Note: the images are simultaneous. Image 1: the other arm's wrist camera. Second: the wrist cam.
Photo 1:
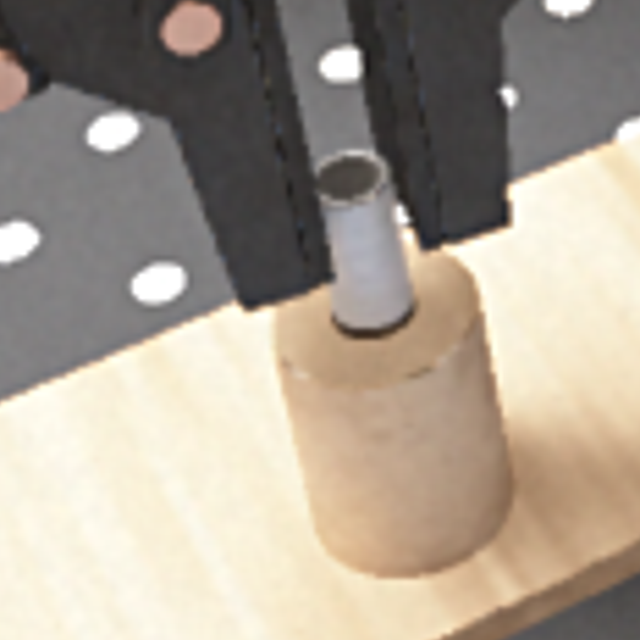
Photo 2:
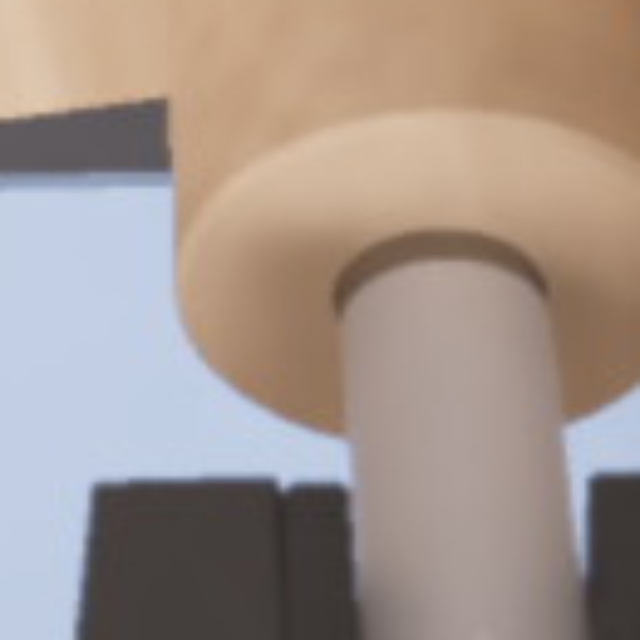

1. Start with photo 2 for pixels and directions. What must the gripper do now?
It's lined up and straight, so guide it straight in.
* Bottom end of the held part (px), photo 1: [373, 299]
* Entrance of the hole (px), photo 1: [374, 310]
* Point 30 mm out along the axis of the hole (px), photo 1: [319, 46]
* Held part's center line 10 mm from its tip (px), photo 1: [355, 214]
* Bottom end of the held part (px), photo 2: [445, 327]
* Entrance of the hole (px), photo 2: [439, 296]
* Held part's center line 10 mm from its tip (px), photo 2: [469, 587]
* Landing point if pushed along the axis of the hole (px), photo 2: [442, 296]
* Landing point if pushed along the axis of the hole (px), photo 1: [375, 309]
